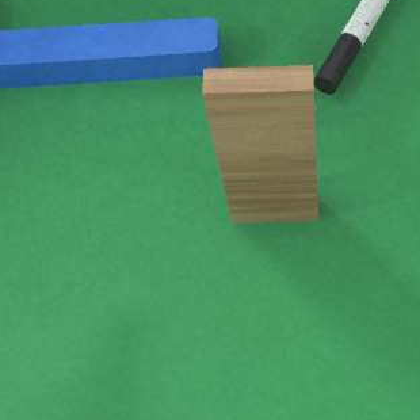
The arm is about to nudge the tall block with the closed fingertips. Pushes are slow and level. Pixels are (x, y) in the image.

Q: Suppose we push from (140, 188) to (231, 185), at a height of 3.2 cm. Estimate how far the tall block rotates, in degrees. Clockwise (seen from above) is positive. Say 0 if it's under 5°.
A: 0
